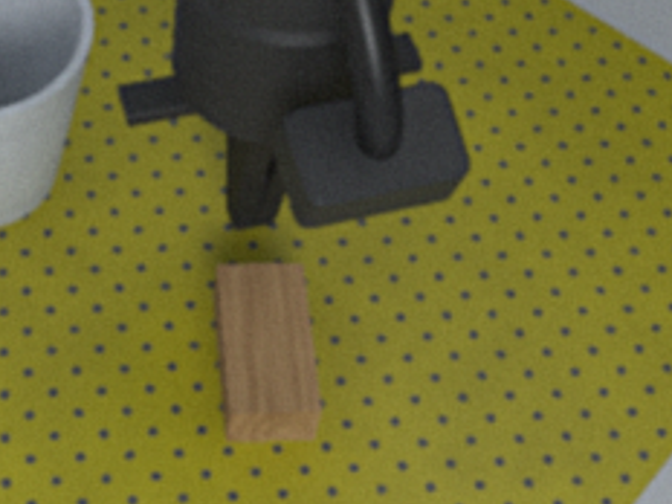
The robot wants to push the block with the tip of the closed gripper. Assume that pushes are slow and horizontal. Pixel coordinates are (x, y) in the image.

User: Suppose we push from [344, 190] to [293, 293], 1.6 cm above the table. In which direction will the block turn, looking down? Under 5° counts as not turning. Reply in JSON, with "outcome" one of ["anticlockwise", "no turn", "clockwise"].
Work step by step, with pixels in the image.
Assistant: In the image, it goes mostly down.
The center of mass is at [265, 351]. Projected to the push's height, it's at [266, 342].
The push's line passes through the center of mass.
Pushing down, through the center of mass, slides it with almost no turn.
Answer: {"outcome": "no turn"}
